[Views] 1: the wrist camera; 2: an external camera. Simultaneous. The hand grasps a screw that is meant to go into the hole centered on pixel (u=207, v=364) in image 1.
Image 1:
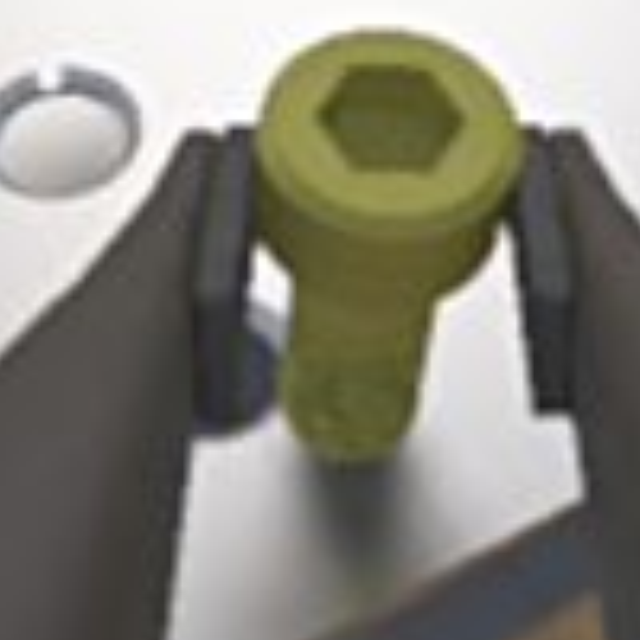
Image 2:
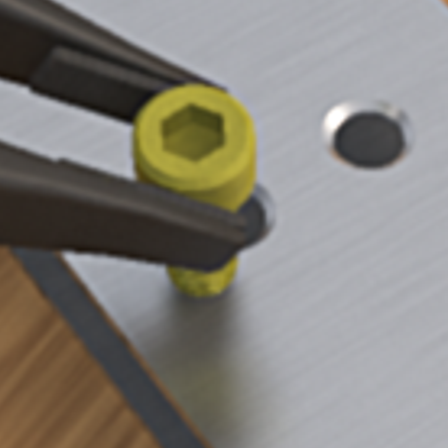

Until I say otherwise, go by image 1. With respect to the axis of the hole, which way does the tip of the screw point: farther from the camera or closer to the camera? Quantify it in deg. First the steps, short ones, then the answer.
If it were straight, the screw would be seen about 31° from end-on
It's seen about 30° from end-on
Its tail end leans 31 - 30 = 1° closer to the camera, so its tip points farther from the camera
Final answer: 1° farther
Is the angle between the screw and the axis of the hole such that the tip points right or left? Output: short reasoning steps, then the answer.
Tip at [347, 400]
30 mm back along its center line: [387, 141]
If it were straight, that would be at [339, 132]
The difference has a component of 46.7 px right
At about 17.18 px/mm, that's 46.7 / 17.18 = 2.7 mm
Its tail end leans asin(2.7 / 30) = 5° that way, so its tip points left
Final answer: left
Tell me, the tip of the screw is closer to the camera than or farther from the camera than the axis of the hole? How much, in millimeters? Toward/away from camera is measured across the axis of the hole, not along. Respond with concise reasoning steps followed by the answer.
Image 1: tip at [347, 400], hole at [207, 364]
Image 2: tip at [201, 265], hole at [228, 213]
Let g be the gap along the axis, d the offset away from image 1's camera, and s the offset to the right in image 1
s ≈ 9.5 mm
In image 1 it looks -3.6 mm out along the axis: 0.54 g + 0.84 d - 0.04 s = -3.6
In image 2 it looks -3.8 mm across the axis (right is positive): 0.99 d + 0.13 s = -3.8
Solving: g = 1.9 mm, d = -5.1 mm
Final answer: 5.1 mm closer
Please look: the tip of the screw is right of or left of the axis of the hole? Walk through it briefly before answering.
Tip at [347, 400], hole at [207, 364]
Gap along the axis ≈ 2.1 mm
Pushed straight in, it lands at [348, 416]
Its miss has a component of 136.4 px right
Scale that way ≈ 14.38 px/mm
Offset = 136.4 / 14.38 = 9.5 mm
Final answer: right
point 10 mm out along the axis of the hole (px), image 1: [198, 285]
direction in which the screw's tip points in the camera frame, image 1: [-0.09, 0.63, 0.77]
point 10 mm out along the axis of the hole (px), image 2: [227, 168]
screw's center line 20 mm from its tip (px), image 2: [196, 185]
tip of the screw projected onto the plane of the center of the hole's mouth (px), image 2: [202, 275]
